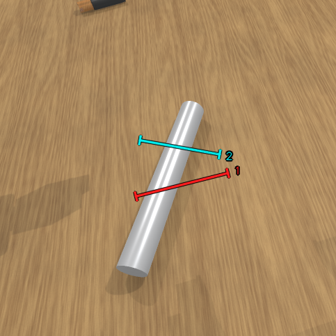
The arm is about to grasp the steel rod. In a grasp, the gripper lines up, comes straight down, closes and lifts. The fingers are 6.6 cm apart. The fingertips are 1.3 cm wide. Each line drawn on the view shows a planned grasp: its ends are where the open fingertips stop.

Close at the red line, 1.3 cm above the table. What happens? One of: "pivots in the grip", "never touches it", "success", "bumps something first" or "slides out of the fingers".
slides out of the fingers
